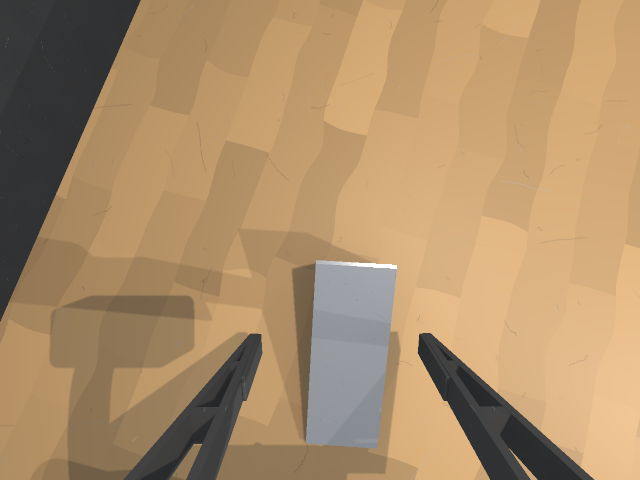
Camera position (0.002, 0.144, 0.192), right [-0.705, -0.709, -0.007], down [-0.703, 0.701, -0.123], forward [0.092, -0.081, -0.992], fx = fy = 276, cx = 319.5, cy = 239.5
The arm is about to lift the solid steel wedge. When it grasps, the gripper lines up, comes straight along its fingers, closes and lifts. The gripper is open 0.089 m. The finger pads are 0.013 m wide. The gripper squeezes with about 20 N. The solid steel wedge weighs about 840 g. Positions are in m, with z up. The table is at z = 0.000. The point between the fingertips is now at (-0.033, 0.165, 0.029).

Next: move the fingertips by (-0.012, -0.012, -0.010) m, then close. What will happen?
It's held firmly, and lifts cleanly.

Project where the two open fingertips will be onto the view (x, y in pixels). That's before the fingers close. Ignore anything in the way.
(293, 339) and (440, 339)

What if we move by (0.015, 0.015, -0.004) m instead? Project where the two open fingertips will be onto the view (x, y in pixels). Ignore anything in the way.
(227, 342) and (379, 342)

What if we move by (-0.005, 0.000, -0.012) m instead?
(272, 345) and (418, 344)

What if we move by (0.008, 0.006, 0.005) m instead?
(242, 343) and (403, 343)
